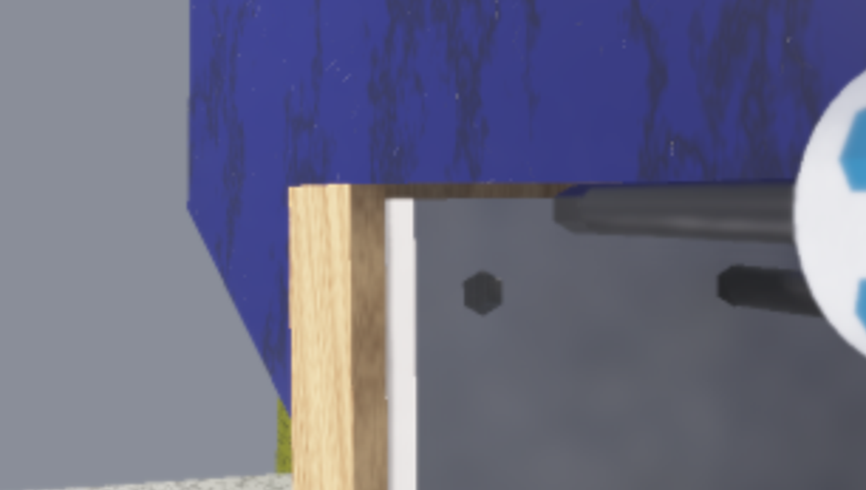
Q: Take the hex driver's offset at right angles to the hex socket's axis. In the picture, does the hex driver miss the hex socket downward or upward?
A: It misses upward in the picture.

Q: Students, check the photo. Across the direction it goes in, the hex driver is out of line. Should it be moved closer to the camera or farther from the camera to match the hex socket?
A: Closer

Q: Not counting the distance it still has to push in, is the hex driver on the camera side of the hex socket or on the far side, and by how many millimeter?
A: On the far side, 3.1 mm.
